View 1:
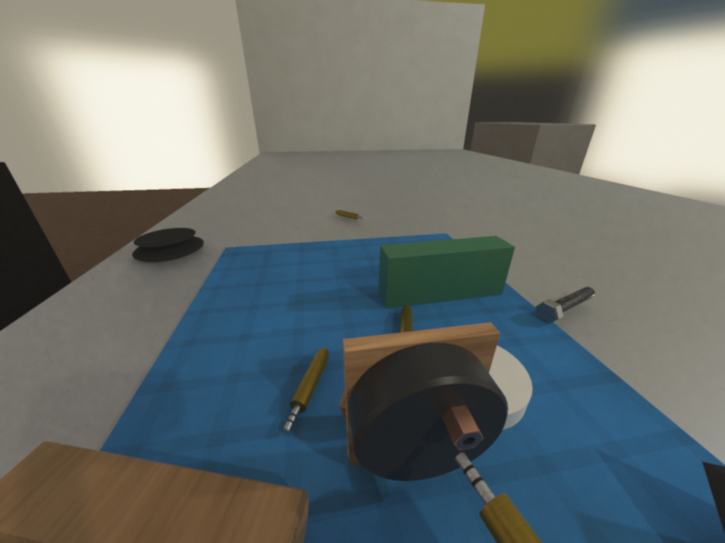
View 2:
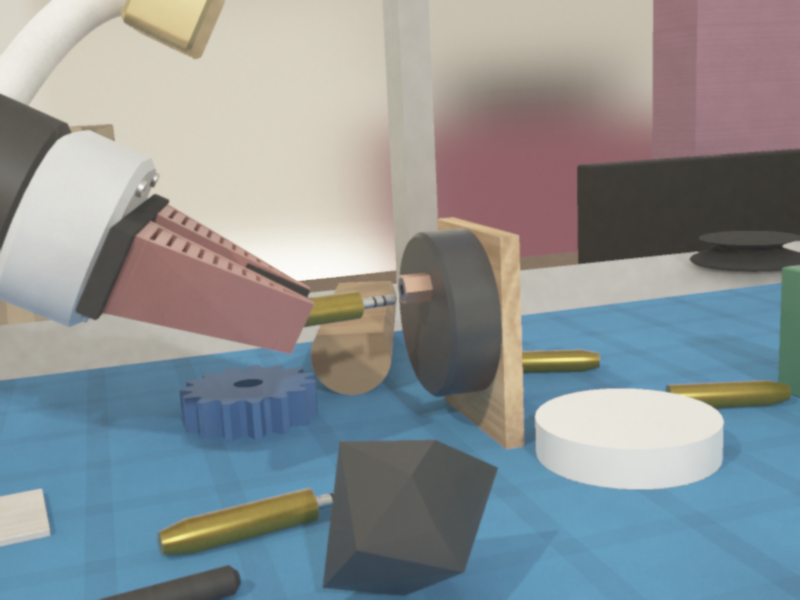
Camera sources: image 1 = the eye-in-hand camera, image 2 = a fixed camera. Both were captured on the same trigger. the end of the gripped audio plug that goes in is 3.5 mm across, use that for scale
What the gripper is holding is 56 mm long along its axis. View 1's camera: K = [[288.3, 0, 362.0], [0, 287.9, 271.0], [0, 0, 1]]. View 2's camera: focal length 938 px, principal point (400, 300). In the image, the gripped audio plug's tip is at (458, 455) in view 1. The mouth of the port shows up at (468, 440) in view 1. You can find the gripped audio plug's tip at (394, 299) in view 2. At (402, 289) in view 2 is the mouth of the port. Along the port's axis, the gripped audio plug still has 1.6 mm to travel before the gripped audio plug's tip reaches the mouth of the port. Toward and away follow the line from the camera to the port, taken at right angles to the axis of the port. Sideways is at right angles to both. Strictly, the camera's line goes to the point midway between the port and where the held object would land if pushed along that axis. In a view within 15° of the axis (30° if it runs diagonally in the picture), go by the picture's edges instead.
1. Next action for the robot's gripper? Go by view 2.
Swing the gripped audio plug's tail end 12 deg away from the camera, pivoting on its tip. Move the gripped audio plug 2.8 mm up in the image and 4.1 mm toward the camera. Then push it straight in.
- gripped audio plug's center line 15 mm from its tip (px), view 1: (496, 509)
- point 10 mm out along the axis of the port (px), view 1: (486, 476)
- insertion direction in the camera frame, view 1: [-0.17, -0.47, 0.87]
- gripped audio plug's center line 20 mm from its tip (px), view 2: (340, 307)
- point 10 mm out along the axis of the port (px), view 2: (372, 293)
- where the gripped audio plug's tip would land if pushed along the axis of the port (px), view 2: (399, 298)
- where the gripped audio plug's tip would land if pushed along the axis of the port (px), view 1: (456, 449)
